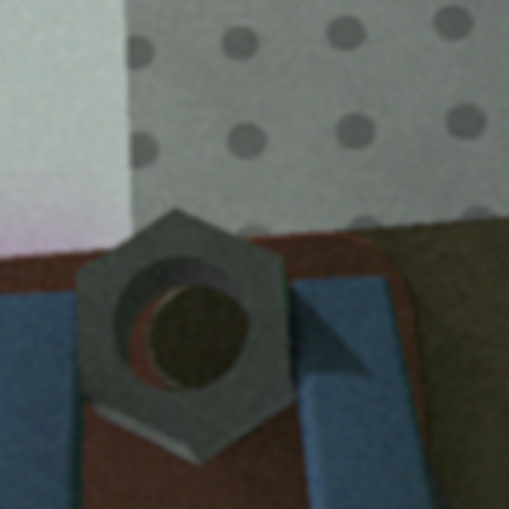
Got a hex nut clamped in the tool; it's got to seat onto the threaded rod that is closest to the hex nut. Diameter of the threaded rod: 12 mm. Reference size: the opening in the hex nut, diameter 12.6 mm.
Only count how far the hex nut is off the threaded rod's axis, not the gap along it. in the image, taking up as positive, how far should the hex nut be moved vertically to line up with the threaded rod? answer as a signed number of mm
+2.9 mm
